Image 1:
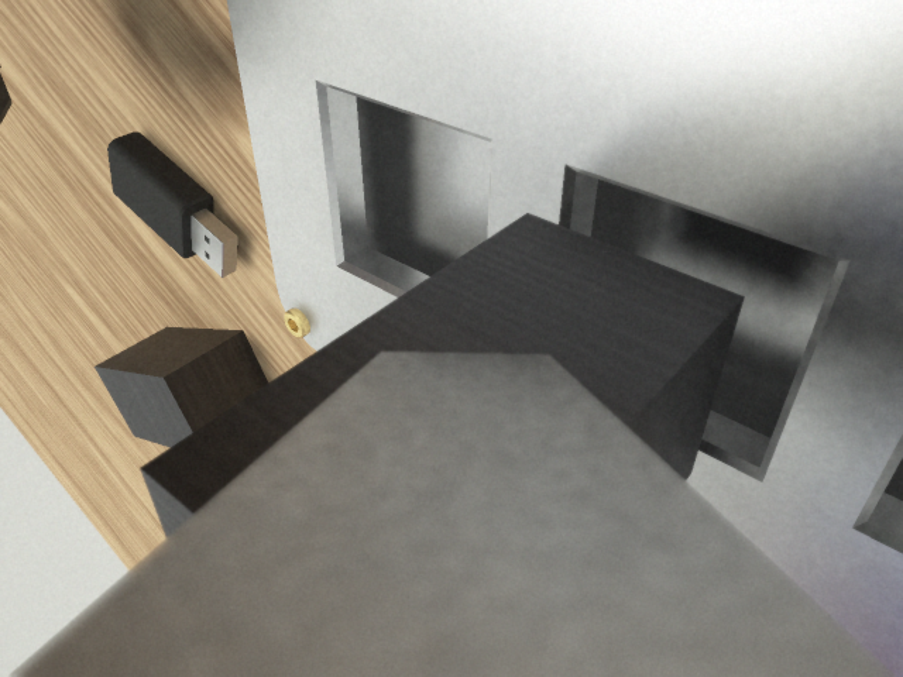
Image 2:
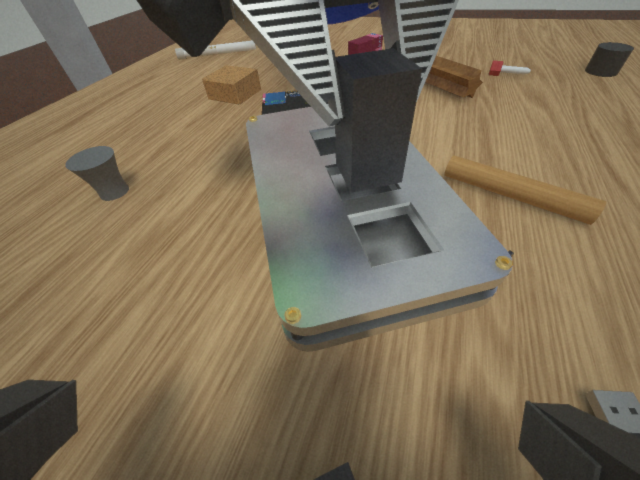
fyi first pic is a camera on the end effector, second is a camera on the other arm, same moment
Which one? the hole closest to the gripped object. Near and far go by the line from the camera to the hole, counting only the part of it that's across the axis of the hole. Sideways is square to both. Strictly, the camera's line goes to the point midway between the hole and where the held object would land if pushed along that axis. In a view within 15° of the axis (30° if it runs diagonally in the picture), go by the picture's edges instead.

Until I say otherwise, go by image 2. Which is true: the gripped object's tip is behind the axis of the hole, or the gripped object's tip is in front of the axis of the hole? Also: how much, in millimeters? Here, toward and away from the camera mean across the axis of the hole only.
In front, 3.1 mm

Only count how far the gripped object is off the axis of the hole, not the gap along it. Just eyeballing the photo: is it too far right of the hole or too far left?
It's too far right.

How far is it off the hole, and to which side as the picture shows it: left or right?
3.0 mm to the right

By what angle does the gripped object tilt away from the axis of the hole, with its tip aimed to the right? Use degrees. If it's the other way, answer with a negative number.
0
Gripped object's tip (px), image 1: (610, 345)
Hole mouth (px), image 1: (666, 326)
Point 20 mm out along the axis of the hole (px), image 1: (571, 422)
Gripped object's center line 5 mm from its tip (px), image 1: (587, 367)
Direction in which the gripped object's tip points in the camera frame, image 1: [0.64, -0.48, 0.60]
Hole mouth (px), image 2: (361, 176)
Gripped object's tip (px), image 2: (367, 172)
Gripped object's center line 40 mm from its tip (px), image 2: (373, 88)
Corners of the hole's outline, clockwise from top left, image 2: (327, 166), (377, 157), (398, 187), (342, 199)
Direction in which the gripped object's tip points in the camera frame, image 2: [0.06, 0.67, 0.74]
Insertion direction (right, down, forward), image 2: [0.06, 0.67, 0.74]
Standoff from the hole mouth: 5.1 mm
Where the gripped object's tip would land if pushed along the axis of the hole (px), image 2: (366, 180)
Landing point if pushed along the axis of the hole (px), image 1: (632, 324)
